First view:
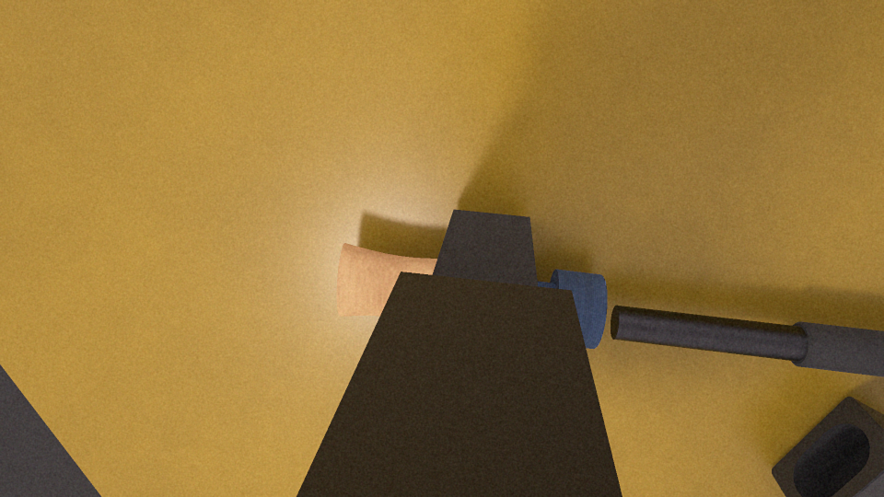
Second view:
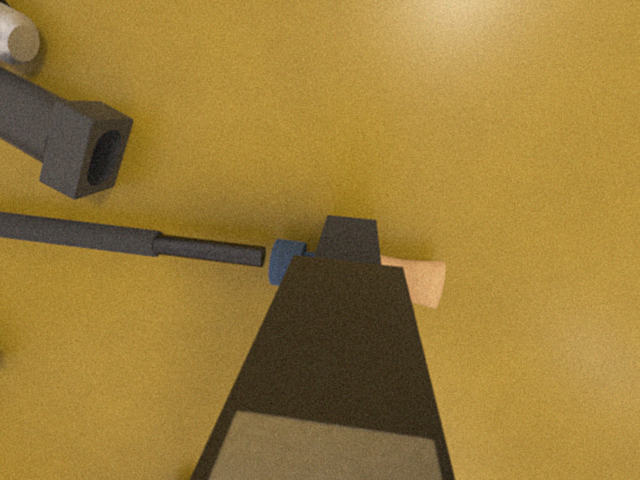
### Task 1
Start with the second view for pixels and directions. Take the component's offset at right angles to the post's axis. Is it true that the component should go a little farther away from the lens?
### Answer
No
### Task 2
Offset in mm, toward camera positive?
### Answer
-2 mm
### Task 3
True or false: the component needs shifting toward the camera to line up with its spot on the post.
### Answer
True
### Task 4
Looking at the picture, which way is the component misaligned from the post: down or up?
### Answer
Down
